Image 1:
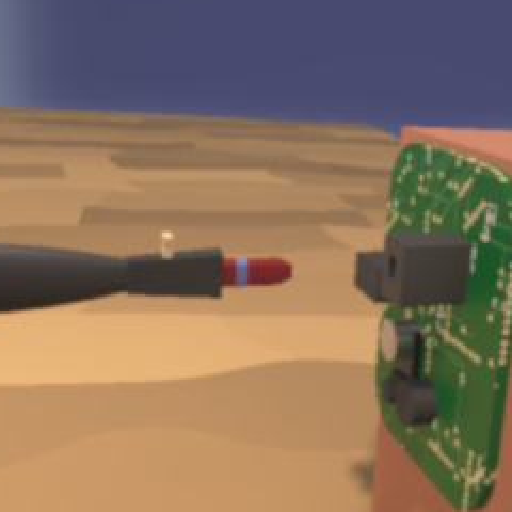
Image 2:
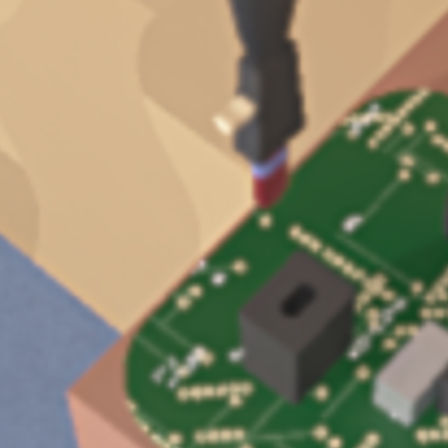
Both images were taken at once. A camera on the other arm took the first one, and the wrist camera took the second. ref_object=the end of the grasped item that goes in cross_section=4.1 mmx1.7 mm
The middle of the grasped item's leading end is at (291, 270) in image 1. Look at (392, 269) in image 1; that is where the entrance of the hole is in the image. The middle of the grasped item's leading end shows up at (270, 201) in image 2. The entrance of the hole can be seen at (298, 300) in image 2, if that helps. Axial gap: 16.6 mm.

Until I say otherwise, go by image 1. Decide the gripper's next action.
Turn the grasped item 4 degrees counterclockwise, as seen from its back end. Shift the grasped item 2.9 mm away from the camera. Then guide it straight in.
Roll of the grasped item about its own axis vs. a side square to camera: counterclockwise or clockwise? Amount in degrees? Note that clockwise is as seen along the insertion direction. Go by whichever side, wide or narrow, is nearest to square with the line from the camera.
Can't tell exactly from this view: probably between 39 degrees clockwise and 4 degrees clockwise. I'd look again from closer, or from another side.
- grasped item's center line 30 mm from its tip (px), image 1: (65, 277)
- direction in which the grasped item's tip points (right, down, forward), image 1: [0.93, -0.03, 0.38]
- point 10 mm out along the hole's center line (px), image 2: (299, 247)
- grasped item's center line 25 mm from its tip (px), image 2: (267, 30)
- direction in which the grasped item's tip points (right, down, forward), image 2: [0.03, 0.57, 0.82]
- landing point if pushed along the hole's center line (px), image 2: (271, 292)
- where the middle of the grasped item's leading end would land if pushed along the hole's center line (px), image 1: (399, 267)
